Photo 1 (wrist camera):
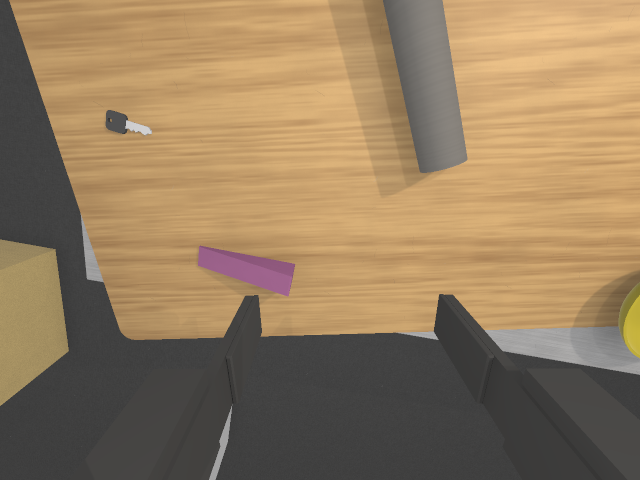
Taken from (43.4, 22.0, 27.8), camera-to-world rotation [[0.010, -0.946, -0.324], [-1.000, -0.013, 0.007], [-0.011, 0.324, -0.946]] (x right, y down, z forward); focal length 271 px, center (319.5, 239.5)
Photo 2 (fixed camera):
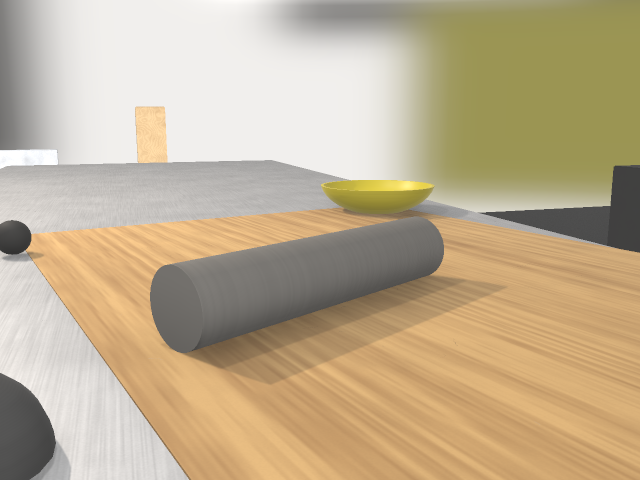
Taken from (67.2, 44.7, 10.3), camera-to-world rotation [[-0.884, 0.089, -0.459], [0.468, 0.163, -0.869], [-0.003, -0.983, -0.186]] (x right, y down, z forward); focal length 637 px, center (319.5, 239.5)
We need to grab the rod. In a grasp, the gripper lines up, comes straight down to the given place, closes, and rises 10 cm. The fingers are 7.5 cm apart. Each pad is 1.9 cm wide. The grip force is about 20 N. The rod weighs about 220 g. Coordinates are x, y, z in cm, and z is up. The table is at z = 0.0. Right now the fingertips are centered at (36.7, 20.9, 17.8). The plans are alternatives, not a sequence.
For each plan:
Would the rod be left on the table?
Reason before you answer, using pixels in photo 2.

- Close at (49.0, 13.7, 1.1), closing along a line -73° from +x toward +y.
Open fingertips: (301, 270) and (397, 292)
Their height above the table: 1.1 cm
Way in: clear.
The fingers overlap it by 2.9 cm from their tips.
Width at the pads: 4.0 cm
Once gripped, the pads press on it head-on.
Weight: about 220 g
Center of mass: (320, 271), 2.1 cm horizontally from the middle of where it's gripped
The pads can hold that.
Answer: No

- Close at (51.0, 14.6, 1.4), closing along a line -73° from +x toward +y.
Open fingertips: (279, 272) and (376, 296)
Their height above the table: 1.4 cm
Way in: clear.
The fingers overlap it by 2.6 cm from their tips.
Width at the pads: 4.0 cm
Once gripped, the pads press on it head-on.
Weight: about 220 g
Center of mass: (320, 271), 0.1 cm horizontally from the middle of where it's gripped
The pads can hold that.
Answer: No

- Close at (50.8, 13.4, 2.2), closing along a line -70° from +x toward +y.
Open fingertips: (271, 256) and (369, 276)
Their height above the table: 2.2 cm
Way in: clear.
The fingers overlap it by 1.9 cm from their tips.
Width at the pads: 3.9 cm
Once gripped, the pads press on it about 5° from head-on.
Weight: about 220 g
Center of mass: (320, 271), 0.6 cm horizontally from the middle of where it's gripped
The pads can hold that.
Answer: No

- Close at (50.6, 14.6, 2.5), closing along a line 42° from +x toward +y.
Open fingertips: (305, 279) and (350, 251)
Their height above the table: 2.5 cm
Way in: a finger hits the rod at (365, 227).
Answer: Yes

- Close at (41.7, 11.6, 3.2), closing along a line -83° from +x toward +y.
Open fingertips: (389, 222) and (470, 238)
Their height above the table: 3.2 cm
Way in: clear.
The fingers overlap it by 0.8 cm from their tips.
They meet a corner or a slope.
That's too steep for friction to hold.
Answer: Yes
